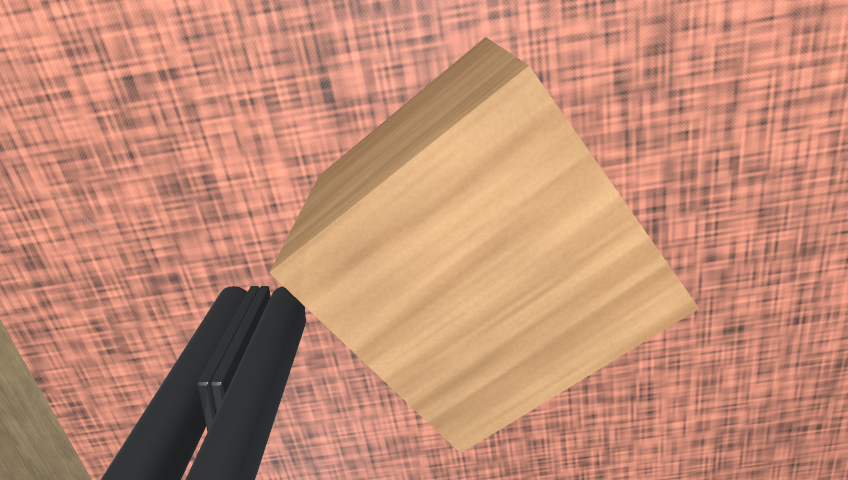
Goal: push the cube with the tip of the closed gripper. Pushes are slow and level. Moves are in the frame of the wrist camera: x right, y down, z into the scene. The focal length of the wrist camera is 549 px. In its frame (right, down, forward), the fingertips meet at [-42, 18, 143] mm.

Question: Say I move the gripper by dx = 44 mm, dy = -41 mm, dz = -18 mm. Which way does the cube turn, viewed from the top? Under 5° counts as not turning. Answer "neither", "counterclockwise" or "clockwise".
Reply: clockwise

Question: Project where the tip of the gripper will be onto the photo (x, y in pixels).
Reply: [432, 138]

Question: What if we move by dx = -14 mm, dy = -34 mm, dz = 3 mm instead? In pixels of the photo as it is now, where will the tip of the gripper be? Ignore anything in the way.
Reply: [212, 182]
